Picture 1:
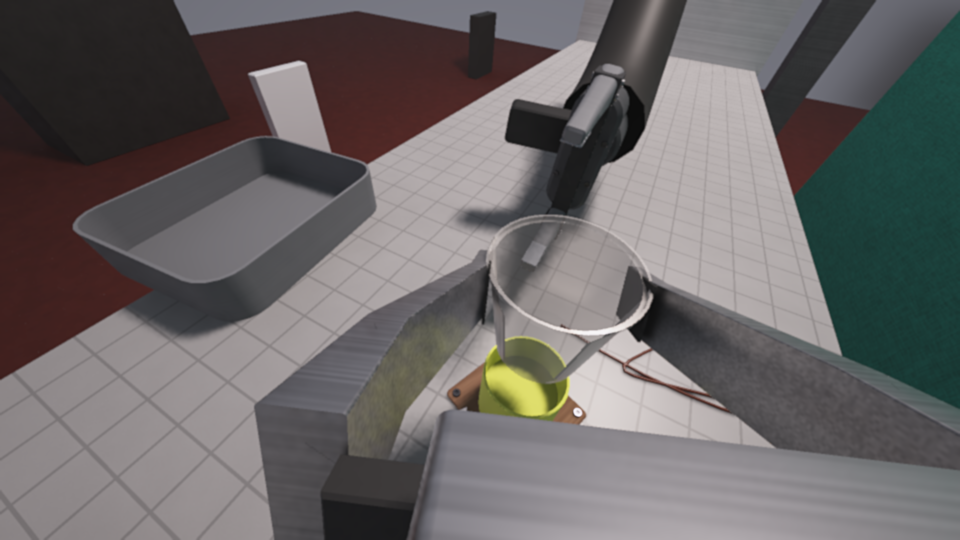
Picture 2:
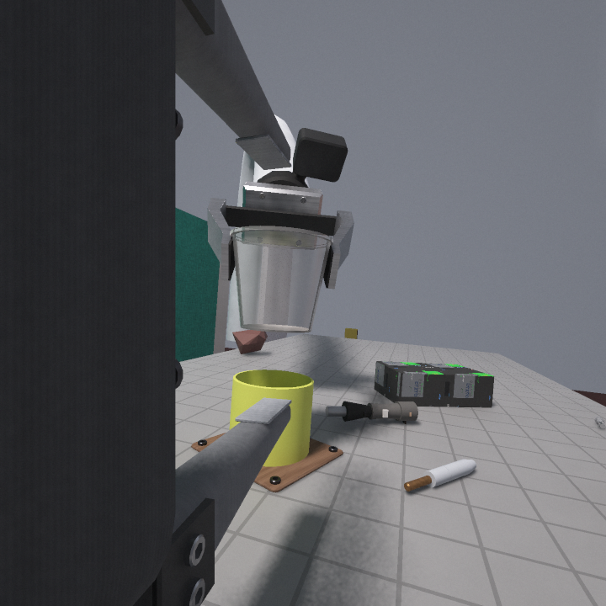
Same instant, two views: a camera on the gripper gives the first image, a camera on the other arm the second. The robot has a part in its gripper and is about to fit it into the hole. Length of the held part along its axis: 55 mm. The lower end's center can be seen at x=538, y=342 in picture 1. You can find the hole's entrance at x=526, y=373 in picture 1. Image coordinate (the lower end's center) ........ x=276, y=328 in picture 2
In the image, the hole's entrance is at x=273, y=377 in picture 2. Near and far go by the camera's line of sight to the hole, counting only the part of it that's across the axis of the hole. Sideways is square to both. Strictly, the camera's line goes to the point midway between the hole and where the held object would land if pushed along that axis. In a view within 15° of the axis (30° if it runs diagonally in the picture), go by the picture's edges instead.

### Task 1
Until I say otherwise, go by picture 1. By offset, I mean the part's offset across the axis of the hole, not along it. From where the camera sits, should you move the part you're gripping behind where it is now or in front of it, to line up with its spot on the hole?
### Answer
In front
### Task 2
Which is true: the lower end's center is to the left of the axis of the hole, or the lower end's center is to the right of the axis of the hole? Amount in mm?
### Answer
0.2 mm right
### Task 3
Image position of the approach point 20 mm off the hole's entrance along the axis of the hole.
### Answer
x=533, y=355
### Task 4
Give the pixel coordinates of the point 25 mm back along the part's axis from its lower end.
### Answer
x=549, y=312
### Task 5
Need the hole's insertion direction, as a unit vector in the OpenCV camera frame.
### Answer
[-0.06, 0.69, 0.72]
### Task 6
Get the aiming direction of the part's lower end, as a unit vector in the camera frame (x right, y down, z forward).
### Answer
[-0.07, 0.69, 0.72]
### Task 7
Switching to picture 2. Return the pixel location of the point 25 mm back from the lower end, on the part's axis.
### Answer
x=278, y=287
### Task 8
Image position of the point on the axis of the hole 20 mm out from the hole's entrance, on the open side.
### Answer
x=276, y=345
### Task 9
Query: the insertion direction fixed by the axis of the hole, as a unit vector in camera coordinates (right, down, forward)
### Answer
[-0.07, 1.00, 0.00]
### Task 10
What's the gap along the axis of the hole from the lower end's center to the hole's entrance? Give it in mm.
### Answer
30.1 mm
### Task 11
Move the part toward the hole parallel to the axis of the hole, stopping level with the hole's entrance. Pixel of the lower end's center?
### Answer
x=272, y=378
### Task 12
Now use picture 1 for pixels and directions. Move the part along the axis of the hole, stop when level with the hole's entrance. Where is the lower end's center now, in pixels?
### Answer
x=528, y=370
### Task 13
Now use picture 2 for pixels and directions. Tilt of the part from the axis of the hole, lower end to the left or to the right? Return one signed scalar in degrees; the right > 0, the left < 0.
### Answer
0
